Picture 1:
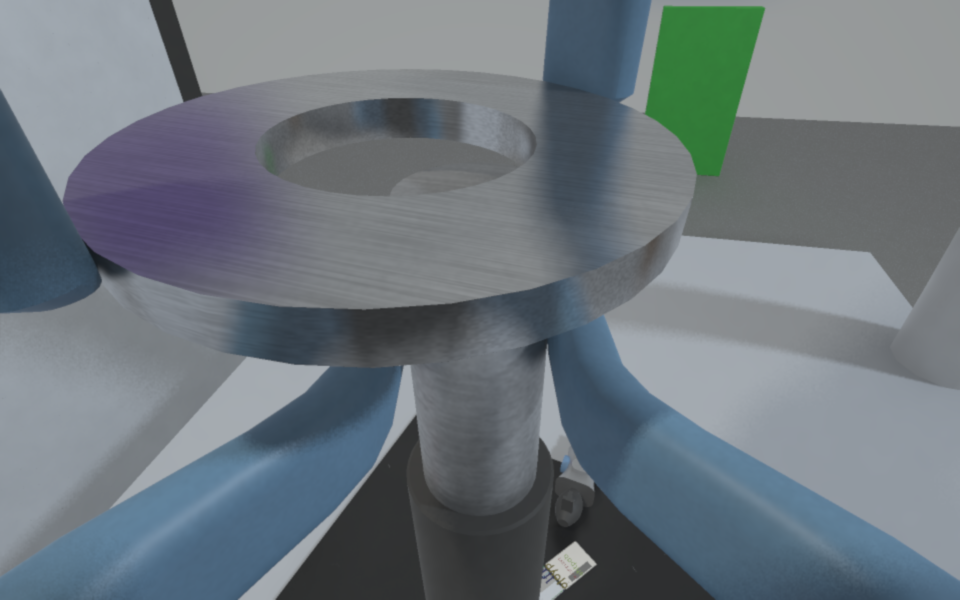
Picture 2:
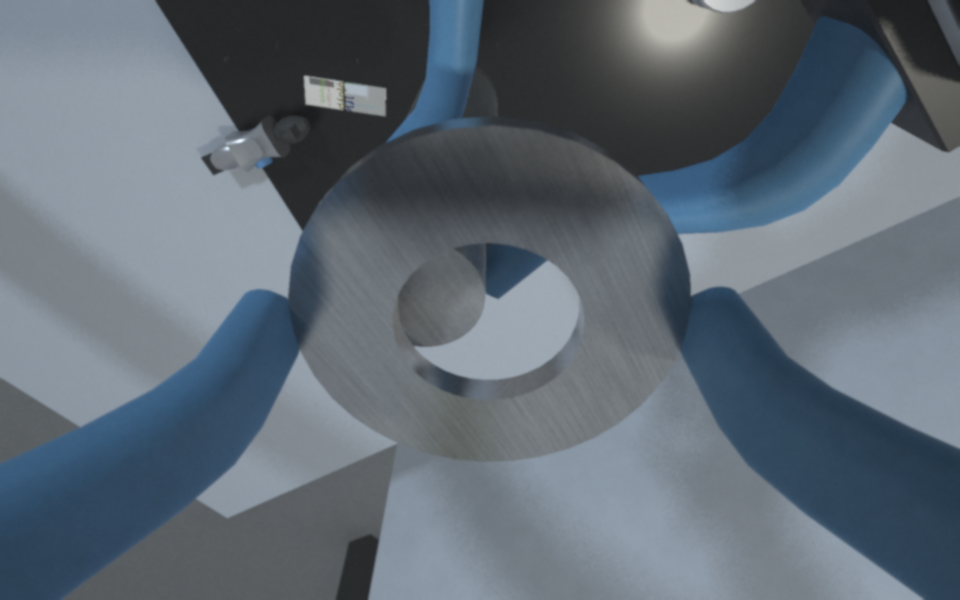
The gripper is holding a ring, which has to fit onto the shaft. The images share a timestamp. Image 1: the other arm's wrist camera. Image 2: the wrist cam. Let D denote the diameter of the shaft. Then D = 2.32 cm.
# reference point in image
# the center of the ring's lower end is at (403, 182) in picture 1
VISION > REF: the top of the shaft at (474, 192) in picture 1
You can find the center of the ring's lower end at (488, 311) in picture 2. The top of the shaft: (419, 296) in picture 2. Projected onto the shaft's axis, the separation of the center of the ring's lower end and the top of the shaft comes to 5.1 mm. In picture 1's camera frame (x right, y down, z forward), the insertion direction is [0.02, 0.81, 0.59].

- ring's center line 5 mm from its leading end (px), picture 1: (400, 140)
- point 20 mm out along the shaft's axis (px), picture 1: (470, 26)
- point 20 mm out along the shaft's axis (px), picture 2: (404, 374)
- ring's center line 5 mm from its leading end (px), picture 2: (487, 328)
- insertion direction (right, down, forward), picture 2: [0.02, -0.59, 0.81]
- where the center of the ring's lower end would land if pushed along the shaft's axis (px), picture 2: (488, 293)
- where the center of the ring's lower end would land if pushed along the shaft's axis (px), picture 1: (407, 222)
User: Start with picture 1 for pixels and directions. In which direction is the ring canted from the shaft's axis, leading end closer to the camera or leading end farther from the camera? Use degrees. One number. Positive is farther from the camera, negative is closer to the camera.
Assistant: 2
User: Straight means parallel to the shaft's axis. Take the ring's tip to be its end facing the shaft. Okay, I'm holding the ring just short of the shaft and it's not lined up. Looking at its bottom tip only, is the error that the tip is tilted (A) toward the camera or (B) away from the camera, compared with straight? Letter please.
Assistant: B
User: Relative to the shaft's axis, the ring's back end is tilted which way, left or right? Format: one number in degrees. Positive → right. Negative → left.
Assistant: 2
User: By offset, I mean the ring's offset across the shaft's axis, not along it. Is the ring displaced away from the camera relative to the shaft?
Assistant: No
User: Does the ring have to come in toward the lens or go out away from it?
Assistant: out
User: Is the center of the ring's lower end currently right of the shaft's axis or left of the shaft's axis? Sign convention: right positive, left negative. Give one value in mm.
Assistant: -8.9
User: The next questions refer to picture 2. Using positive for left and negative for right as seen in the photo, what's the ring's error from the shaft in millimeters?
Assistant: -11.9 mm
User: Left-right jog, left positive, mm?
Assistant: 11.9 mm
